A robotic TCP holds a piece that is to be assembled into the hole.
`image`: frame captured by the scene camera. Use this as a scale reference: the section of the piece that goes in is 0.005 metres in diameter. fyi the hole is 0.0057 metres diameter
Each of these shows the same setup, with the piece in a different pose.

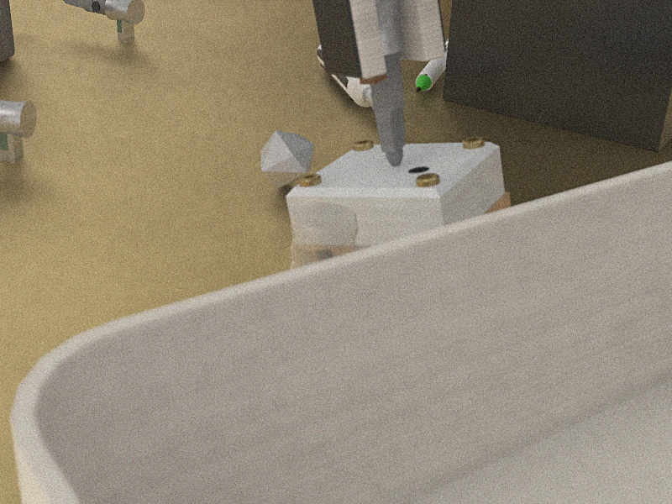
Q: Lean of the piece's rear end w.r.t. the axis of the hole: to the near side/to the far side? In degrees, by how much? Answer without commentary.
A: 1° to the near side
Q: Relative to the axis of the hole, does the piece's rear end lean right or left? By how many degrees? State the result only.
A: 2° right
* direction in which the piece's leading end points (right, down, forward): [0.13, 0.92, 0.37]

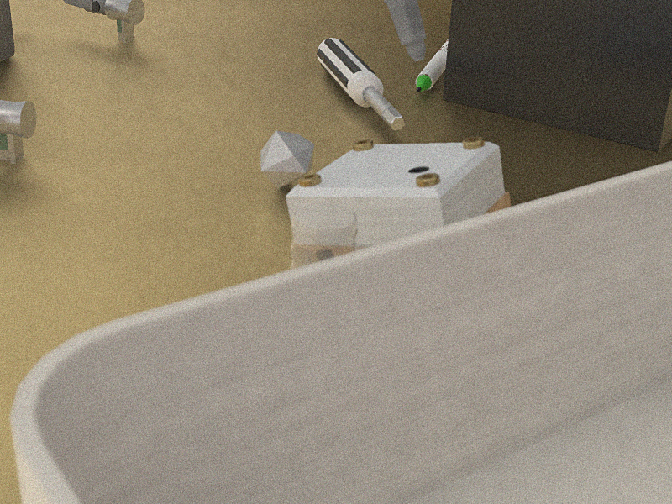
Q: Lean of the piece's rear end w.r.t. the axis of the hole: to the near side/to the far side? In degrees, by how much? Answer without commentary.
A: 13° to the far side
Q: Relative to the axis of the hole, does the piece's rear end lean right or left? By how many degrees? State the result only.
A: 9° left
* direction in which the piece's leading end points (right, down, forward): [0.30, 0.95, 0.12]

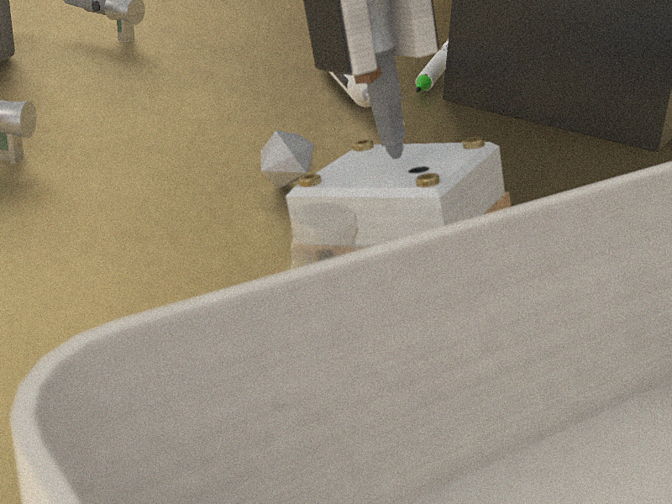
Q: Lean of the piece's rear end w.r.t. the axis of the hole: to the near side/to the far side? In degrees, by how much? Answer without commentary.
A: 7° to the near side
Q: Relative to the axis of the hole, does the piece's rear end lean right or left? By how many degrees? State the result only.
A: 1° left
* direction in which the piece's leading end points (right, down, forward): [0.20, 0.87, 0.46]

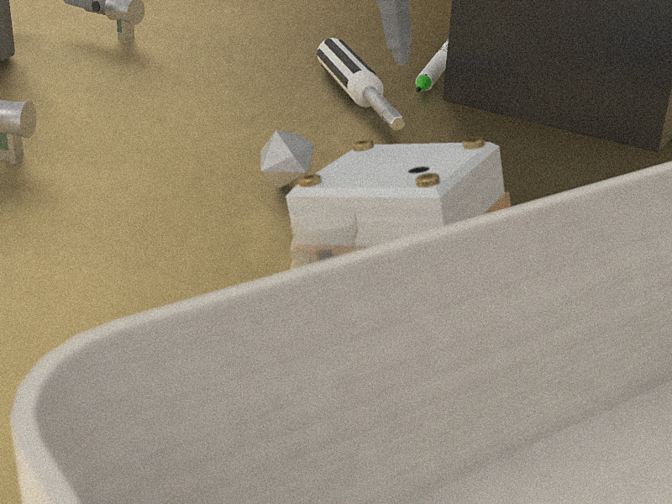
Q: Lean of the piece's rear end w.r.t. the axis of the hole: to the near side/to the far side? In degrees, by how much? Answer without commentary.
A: 0°
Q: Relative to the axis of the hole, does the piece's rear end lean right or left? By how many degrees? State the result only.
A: 0°
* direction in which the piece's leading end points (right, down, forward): [0.17, 0.92, 0.35]

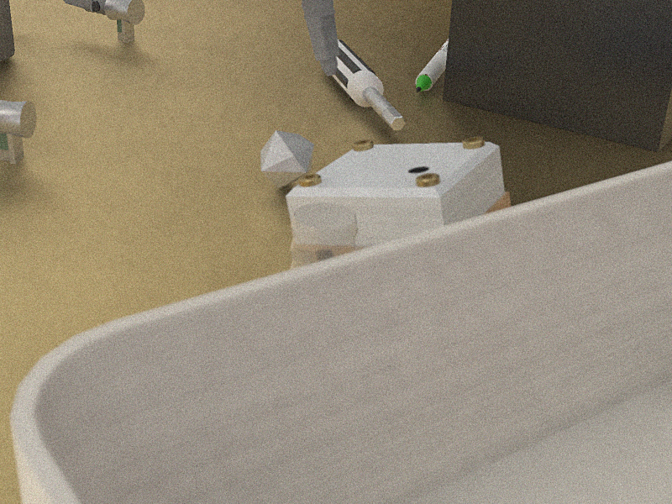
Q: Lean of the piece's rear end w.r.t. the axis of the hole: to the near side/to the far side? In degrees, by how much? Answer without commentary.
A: 2° to the far side
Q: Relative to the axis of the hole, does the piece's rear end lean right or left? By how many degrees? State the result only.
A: 1° left
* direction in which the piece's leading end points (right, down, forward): [0.19, 0.93, 0.32]

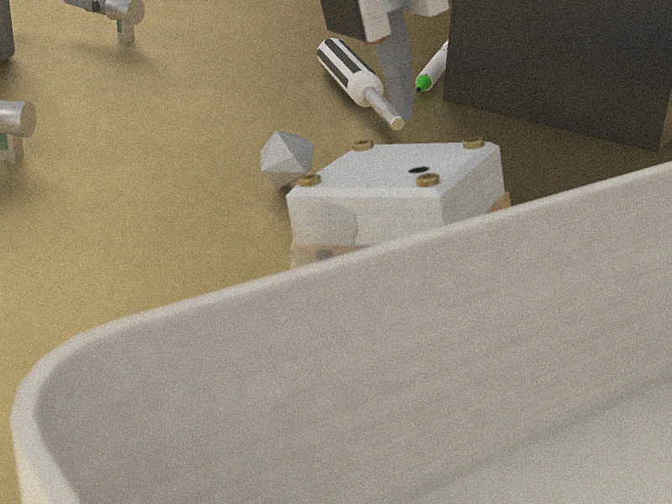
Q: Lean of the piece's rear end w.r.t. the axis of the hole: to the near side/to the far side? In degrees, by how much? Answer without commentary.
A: 9° to the near side
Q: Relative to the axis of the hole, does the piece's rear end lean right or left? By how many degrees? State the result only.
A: 3° left
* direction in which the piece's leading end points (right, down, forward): [0.22, 0.84, 0.49]

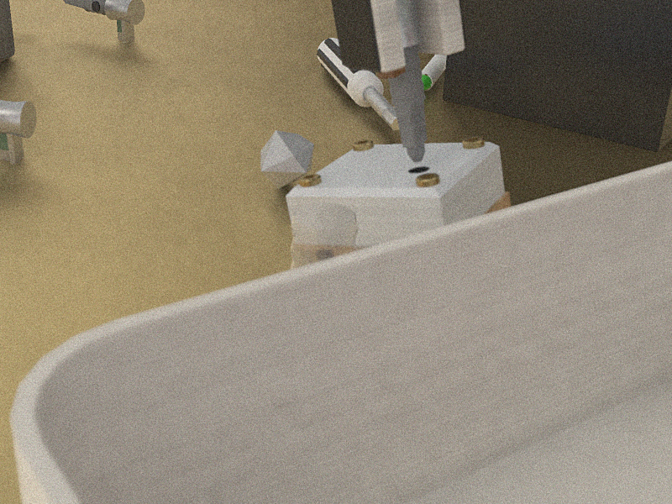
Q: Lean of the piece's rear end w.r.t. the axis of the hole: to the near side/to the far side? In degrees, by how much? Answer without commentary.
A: 0°
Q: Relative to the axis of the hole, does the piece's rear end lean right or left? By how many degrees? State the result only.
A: 0°
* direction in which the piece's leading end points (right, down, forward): [0.17, 0.92, 0.35]

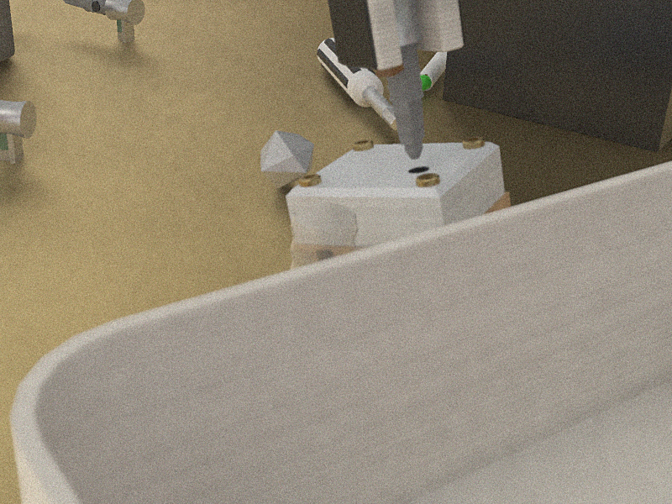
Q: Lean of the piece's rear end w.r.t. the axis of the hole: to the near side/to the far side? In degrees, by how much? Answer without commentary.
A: 3° to the near side
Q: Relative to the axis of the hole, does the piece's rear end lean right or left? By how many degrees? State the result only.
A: 1° right
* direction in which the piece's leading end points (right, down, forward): [0.16, 0.90, 0.40]
